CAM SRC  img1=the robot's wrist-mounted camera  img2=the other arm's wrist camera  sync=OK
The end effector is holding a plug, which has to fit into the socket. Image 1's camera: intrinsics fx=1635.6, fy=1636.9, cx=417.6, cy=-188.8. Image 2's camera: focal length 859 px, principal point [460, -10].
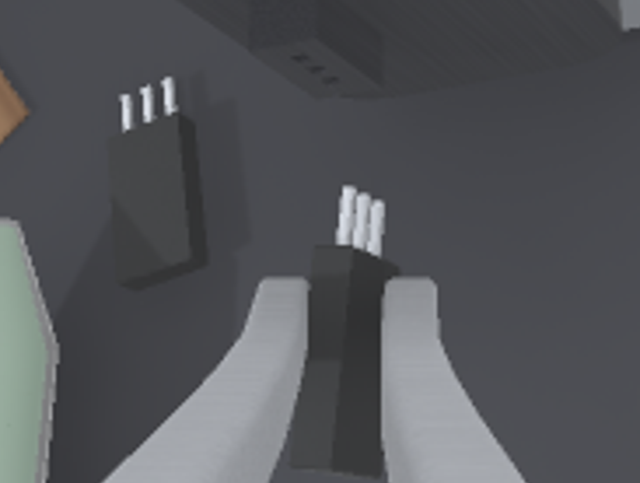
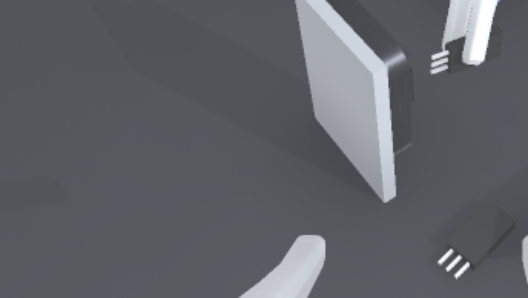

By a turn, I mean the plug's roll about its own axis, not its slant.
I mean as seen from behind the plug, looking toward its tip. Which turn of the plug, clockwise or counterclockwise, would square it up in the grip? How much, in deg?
24.3° clockwise

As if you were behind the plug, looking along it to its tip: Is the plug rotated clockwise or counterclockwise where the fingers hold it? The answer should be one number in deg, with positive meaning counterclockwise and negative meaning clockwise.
24.3
